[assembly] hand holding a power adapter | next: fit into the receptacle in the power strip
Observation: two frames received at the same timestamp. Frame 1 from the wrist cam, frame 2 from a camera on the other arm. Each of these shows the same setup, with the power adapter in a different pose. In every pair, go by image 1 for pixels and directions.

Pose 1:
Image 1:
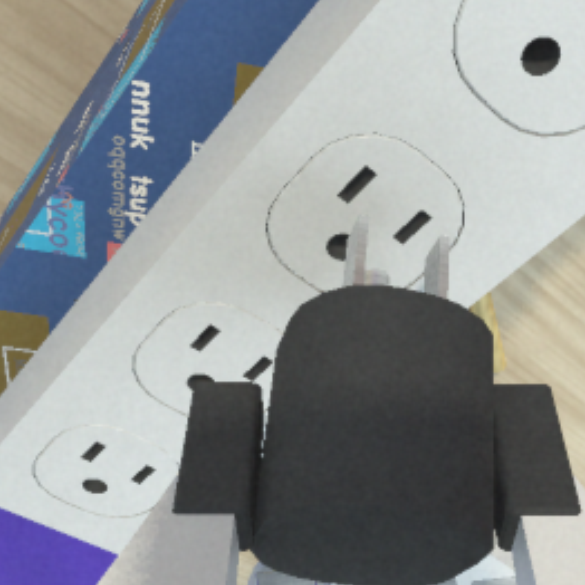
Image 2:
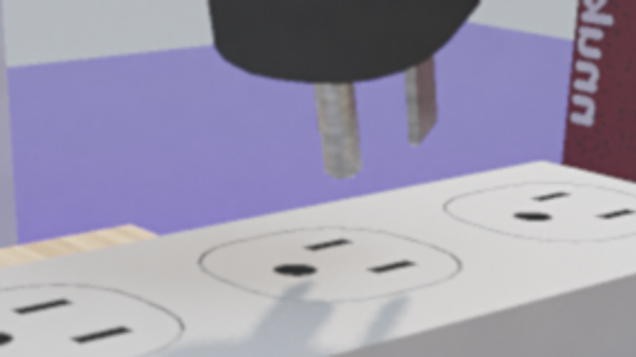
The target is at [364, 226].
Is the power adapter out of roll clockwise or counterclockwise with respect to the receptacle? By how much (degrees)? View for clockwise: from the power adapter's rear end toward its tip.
counterclockwise, 23.8°
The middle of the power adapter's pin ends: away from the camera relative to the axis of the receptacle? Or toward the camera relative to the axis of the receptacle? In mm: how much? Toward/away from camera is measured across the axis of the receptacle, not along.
toward, 3.8 mm
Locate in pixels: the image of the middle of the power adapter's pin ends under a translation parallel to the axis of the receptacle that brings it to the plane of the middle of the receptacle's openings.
[384, 205]
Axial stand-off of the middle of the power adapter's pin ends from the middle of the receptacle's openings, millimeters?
13.9 mm

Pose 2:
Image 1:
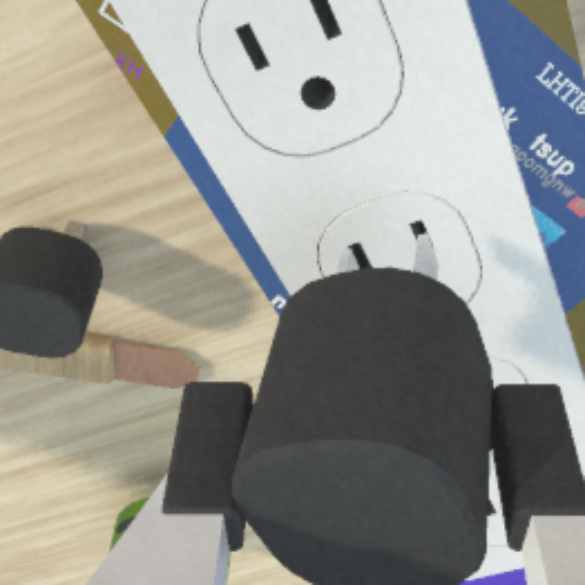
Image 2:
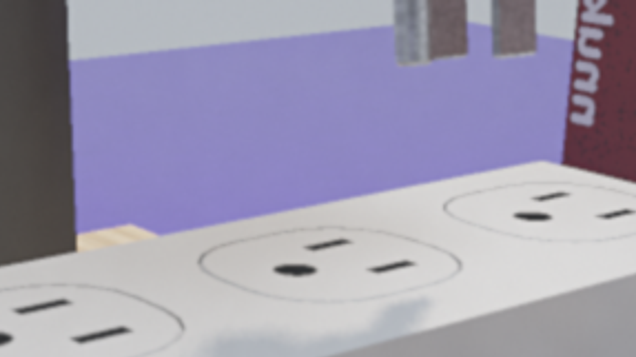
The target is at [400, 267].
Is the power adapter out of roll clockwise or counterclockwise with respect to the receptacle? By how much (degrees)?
clockwise, 3.3°
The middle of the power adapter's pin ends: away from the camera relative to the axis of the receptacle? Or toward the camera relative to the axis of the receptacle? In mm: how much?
toward, 15.9 mm
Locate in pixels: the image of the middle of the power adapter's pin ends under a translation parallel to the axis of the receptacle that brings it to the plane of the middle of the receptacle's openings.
[393, 197]
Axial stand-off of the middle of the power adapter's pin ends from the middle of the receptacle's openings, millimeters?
24.4 mm

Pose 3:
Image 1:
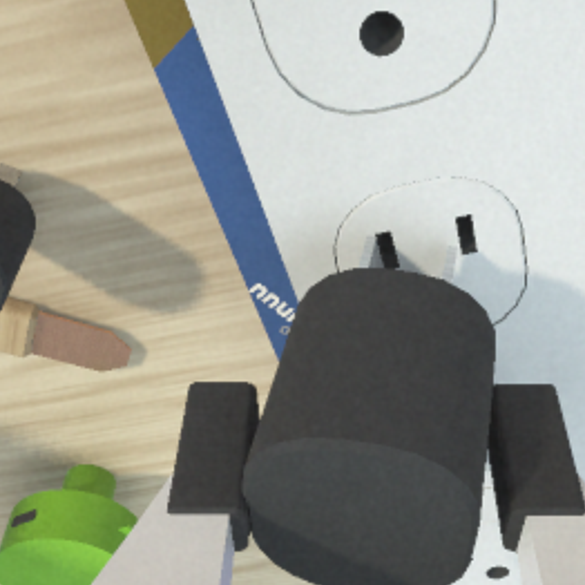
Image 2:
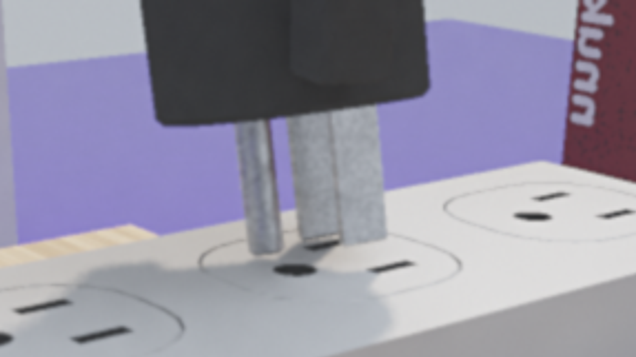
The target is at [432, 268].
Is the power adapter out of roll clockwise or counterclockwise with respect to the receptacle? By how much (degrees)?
clockwise, 14.7°
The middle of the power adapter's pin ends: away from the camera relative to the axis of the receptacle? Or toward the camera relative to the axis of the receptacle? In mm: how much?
away, 0.8 mm
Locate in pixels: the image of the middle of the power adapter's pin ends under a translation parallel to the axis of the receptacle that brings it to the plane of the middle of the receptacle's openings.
[408, 275]
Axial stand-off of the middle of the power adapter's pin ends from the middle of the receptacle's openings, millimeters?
1.3 mm

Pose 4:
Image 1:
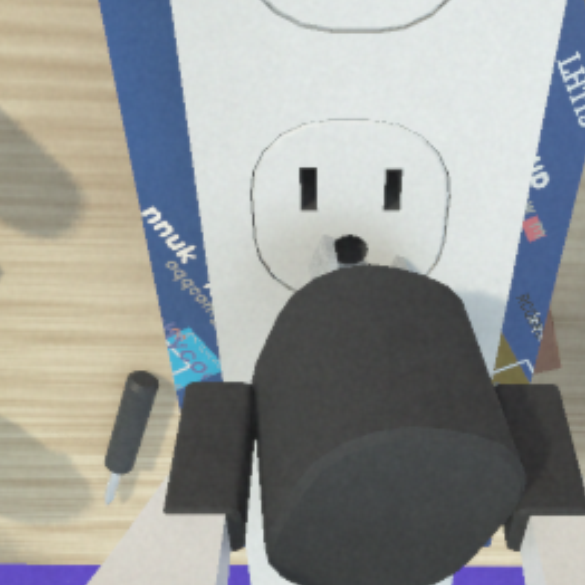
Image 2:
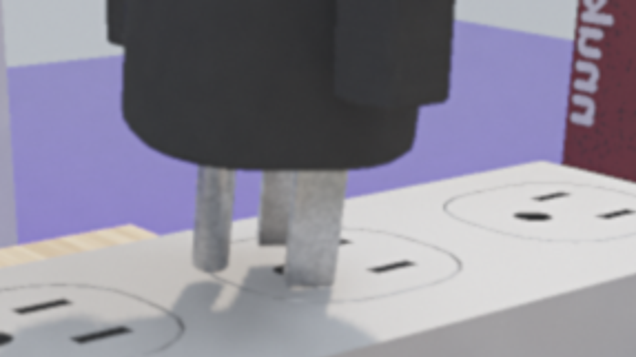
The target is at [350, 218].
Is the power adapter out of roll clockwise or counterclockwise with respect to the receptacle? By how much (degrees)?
clockwise, 22.7°
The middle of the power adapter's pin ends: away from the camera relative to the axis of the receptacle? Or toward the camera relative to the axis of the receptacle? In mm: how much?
away, 11.8 mm
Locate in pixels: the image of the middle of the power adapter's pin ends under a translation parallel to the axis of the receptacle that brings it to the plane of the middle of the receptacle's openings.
[343, 279]
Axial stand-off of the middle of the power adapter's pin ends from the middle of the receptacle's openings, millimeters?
1.3 mm

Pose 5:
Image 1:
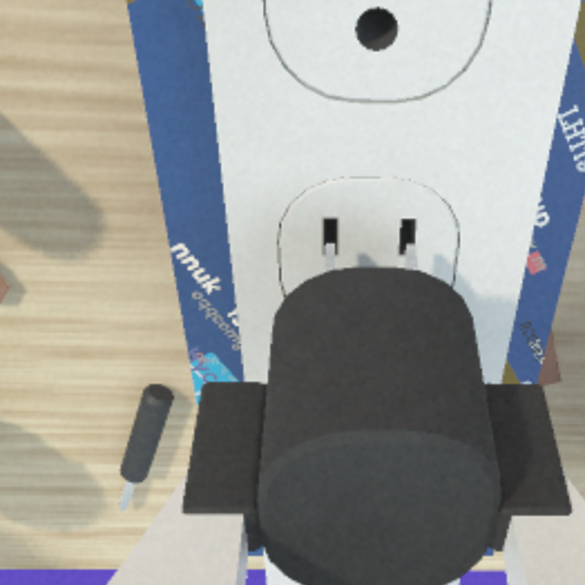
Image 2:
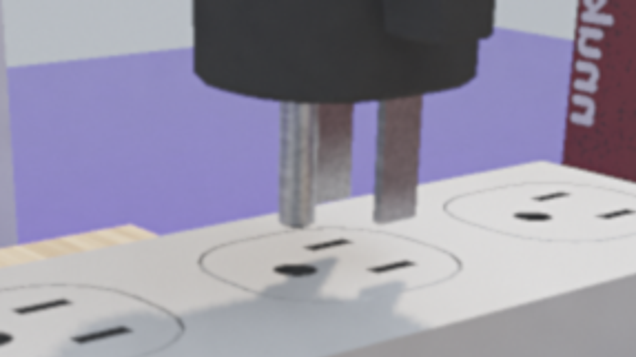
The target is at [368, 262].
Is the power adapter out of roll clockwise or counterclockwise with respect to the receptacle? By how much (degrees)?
0.0°
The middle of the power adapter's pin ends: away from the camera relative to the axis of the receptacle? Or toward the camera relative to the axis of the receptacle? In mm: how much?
0.0 mm
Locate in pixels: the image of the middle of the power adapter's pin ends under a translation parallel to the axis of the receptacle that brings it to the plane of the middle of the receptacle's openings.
[368, 262]
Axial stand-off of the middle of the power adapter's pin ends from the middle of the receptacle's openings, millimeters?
5.9 mm

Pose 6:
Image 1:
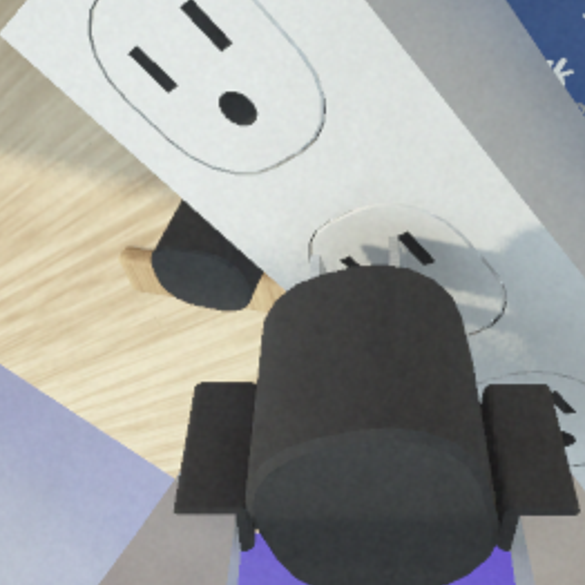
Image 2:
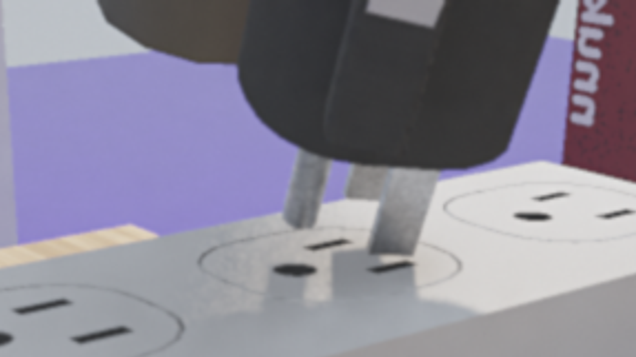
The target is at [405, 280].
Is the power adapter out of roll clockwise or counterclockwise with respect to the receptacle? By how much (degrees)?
clockwise, 24.7°
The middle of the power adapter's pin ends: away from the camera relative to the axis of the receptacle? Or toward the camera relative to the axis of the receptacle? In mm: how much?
toward, 0.1 mm
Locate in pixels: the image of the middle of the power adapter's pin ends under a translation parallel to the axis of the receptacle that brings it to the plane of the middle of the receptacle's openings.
[373, 268]
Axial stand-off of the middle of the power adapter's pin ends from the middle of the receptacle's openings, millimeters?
3.5 mm
